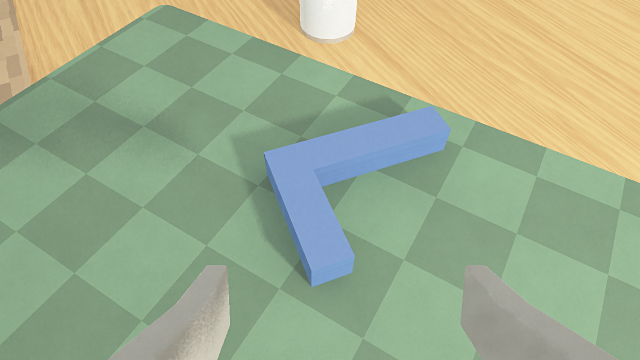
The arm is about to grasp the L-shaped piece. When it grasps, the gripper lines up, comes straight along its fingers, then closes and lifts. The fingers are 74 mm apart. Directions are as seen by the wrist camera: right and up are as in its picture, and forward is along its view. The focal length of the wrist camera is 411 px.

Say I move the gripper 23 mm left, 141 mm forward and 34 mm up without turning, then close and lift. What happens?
It's held firmly, and lifts cleanly.
